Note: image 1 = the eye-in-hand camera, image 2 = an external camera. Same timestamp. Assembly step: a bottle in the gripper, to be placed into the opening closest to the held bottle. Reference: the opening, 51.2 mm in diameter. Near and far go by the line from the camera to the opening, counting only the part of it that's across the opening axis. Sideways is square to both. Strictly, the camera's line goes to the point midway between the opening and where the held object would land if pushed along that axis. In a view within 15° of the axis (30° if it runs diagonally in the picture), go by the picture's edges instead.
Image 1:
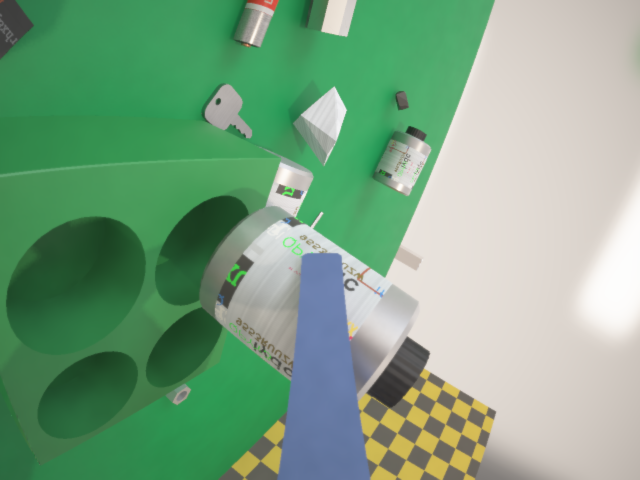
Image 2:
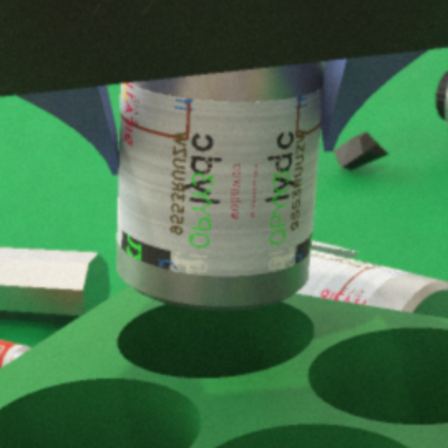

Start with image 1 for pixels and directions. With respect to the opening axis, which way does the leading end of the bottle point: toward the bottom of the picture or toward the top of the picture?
up

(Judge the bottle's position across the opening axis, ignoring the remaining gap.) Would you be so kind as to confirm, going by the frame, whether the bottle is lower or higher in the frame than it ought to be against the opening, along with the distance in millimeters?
Higher, 7.1 mm

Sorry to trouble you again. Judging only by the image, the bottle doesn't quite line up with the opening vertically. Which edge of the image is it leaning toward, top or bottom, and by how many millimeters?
Top, 7.1 mm

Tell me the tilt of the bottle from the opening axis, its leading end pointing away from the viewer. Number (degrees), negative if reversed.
-6

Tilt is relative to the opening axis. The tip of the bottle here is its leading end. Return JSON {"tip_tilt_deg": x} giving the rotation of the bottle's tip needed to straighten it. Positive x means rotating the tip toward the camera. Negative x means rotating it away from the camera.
{"tip_tilt_deg": -6}

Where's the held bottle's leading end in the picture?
(242, 257)

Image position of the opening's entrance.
(206, 253)

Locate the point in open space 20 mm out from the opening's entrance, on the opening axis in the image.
(241, 279)

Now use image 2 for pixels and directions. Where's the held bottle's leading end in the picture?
(212, 275)

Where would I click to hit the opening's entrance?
(215, 333)

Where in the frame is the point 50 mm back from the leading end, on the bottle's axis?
(221, 88)

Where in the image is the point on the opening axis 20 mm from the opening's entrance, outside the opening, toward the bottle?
(210, 262)

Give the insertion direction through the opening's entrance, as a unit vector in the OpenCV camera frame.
[0.08, 0.93, 0.35]

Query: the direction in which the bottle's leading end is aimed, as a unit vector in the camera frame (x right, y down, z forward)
[-0.04, 0.94, 0.34]

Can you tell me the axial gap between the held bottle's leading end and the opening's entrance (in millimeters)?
13.1 mm

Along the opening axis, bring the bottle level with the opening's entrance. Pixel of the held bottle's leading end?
(215, 321)

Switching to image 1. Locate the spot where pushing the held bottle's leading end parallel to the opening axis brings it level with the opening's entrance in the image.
(219, 241)

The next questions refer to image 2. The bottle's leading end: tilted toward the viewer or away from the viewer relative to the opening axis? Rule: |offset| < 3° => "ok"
ok

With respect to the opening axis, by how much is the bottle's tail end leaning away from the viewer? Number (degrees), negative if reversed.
0

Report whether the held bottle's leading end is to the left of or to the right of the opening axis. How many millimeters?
right, 0.3 mm

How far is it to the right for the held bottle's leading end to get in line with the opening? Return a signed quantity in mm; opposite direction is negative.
-0.3
